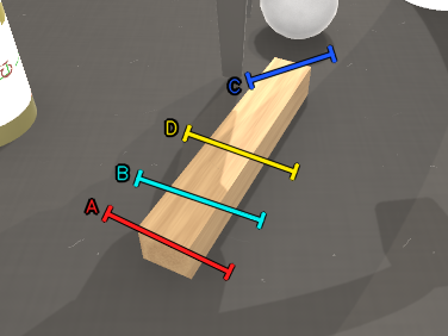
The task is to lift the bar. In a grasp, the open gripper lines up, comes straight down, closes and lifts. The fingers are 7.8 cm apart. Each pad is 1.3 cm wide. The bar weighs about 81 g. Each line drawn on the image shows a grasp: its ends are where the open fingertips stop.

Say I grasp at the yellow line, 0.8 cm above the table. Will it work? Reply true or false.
true
